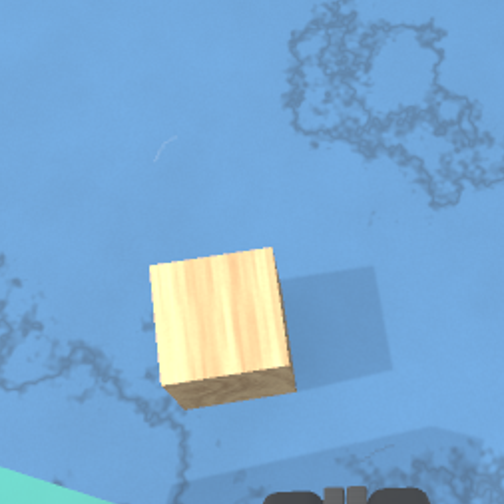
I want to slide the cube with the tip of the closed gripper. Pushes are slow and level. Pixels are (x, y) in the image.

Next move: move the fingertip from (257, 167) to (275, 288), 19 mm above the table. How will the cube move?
It slides, and turns clockwise by about 40° (seen from above).
